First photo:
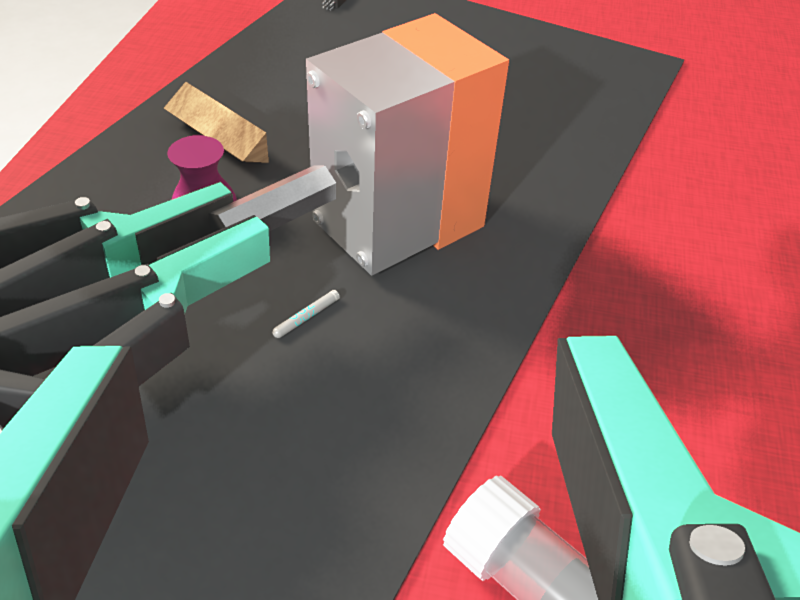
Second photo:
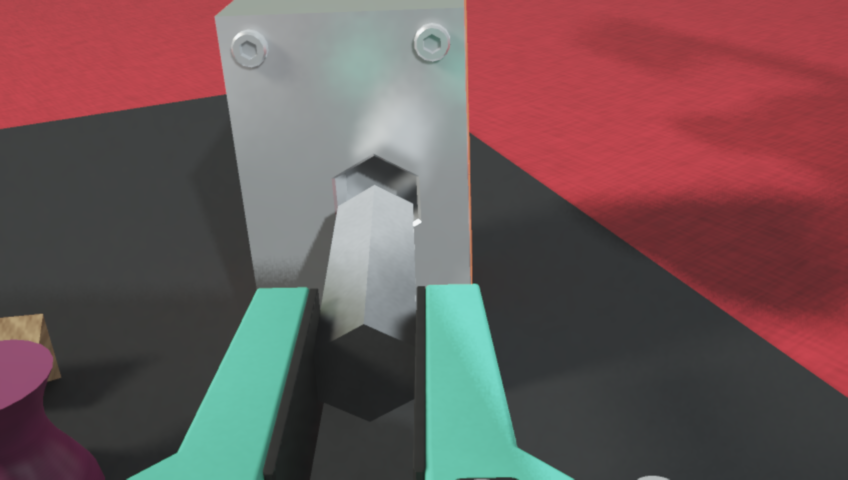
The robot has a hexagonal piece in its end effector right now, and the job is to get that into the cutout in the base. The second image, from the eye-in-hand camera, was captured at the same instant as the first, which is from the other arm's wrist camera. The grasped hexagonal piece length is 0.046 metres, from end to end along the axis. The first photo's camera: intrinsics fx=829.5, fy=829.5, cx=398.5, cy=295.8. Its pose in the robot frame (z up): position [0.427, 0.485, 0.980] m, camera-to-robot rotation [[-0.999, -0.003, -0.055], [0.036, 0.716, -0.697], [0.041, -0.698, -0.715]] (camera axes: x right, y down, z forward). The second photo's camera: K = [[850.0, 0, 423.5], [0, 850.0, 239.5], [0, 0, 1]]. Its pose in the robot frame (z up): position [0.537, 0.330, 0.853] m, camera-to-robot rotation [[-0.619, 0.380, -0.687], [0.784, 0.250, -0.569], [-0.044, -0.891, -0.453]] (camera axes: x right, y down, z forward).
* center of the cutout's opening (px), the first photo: [346, 171]
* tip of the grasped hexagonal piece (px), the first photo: [325, 182]
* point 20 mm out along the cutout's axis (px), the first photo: [302, 190]
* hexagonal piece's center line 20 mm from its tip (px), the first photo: [281, 202]
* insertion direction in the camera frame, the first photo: [0.79, -0.42, 0.45]
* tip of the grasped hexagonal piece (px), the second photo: [376, 224]
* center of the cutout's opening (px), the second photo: [376, 200]
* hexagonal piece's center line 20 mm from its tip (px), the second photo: [373, 278]
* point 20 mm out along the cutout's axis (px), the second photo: [365, 249]
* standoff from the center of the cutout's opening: 11 mm
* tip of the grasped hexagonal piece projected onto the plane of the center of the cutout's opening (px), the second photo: [381, 200]
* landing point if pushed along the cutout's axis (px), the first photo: [348, 172]
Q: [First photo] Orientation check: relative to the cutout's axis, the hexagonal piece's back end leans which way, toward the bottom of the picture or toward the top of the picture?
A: down
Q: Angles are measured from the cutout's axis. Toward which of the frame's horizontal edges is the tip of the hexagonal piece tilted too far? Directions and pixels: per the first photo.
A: Toward the top edge
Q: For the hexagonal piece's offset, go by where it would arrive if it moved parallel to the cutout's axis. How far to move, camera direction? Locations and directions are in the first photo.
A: 1 mm away from the camera.
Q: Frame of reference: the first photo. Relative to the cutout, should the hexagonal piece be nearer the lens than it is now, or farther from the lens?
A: Farther
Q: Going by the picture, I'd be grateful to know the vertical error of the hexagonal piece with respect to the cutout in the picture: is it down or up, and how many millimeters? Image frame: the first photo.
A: Down, 1 mm
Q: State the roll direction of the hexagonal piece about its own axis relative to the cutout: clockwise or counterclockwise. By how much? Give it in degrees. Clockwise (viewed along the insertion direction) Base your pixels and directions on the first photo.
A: 1 degree clockwise
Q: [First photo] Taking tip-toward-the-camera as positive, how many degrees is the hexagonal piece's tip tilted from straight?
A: -4 degrees
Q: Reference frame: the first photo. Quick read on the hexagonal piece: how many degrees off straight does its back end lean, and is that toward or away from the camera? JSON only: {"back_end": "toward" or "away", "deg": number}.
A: {"back_end": "toward", "deg": 4}
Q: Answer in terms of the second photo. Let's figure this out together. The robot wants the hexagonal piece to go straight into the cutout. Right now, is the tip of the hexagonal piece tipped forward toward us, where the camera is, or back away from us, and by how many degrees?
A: Back away from us, 2 degrees.
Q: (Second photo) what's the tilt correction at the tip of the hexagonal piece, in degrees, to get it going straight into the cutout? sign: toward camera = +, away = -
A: +2°
